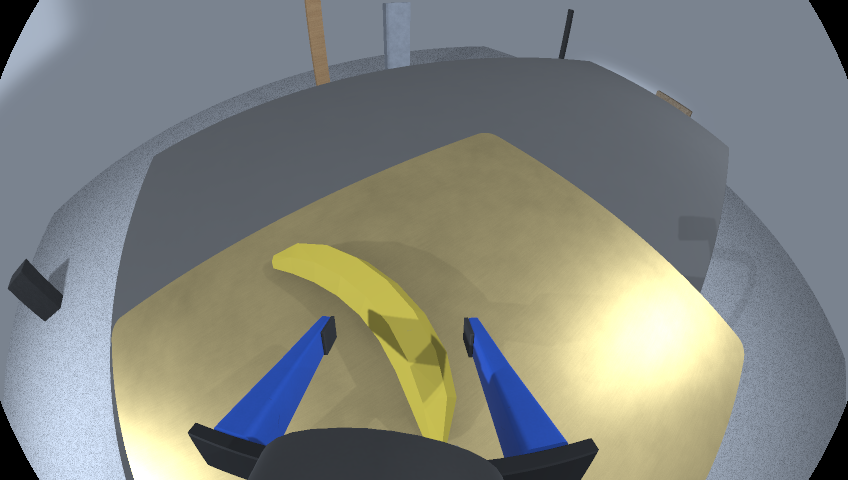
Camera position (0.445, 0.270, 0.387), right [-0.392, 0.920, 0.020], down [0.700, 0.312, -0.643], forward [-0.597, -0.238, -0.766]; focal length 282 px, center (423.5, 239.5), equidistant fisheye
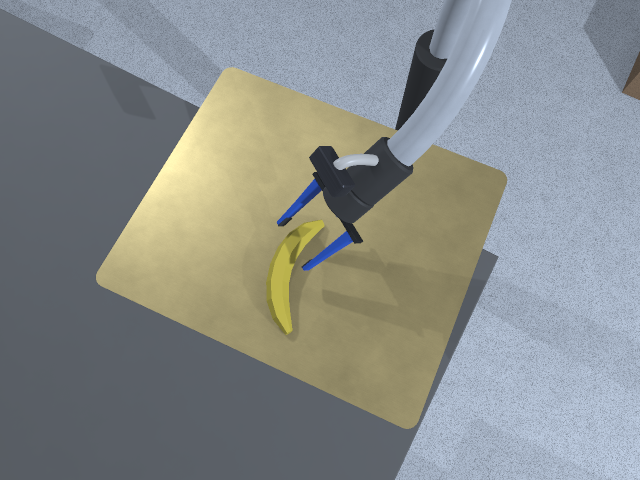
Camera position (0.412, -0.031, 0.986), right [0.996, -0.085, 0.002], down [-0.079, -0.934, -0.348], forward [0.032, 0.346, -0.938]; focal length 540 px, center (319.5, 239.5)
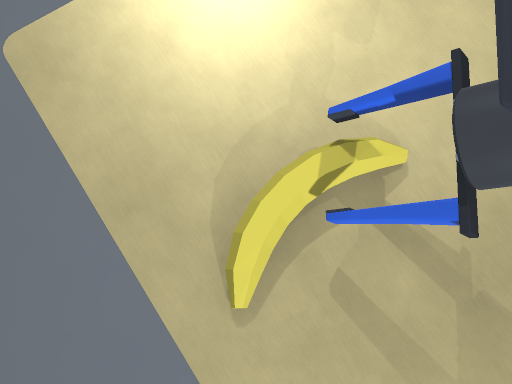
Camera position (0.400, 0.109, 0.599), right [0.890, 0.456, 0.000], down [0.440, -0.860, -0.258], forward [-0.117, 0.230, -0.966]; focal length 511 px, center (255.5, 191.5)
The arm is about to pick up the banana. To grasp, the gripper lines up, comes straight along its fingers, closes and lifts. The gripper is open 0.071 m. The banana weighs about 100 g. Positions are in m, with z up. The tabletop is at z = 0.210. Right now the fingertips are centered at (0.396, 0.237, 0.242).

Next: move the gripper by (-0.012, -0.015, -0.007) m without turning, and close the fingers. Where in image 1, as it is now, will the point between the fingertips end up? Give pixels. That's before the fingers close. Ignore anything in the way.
(386, 307)

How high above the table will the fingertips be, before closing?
0.024 m

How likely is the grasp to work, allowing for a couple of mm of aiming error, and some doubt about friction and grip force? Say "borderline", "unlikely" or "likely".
unlikely
